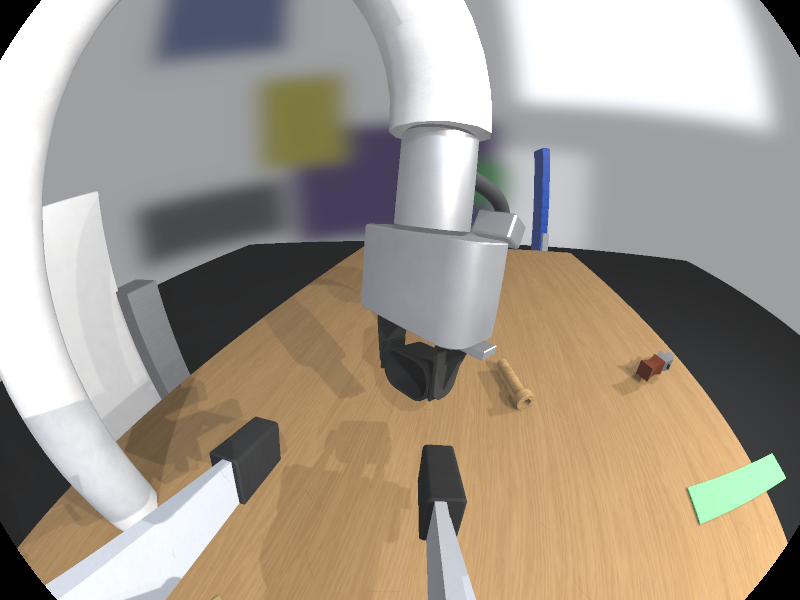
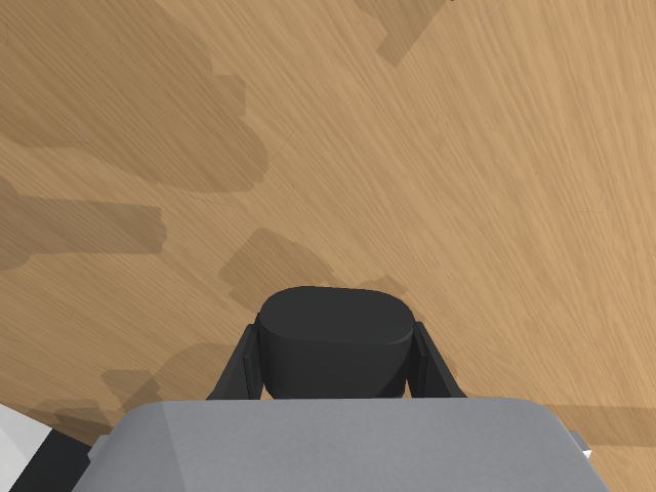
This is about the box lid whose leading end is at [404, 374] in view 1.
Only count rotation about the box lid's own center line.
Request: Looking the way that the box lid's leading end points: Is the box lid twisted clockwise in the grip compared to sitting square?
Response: yes

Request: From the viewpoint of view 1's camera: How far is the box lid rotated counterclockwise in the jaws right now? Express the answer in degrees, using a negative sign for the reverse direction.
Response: 5

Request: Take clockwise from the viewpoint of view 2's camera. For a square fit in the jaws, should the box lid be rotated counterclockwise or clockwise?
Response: counterclockwise
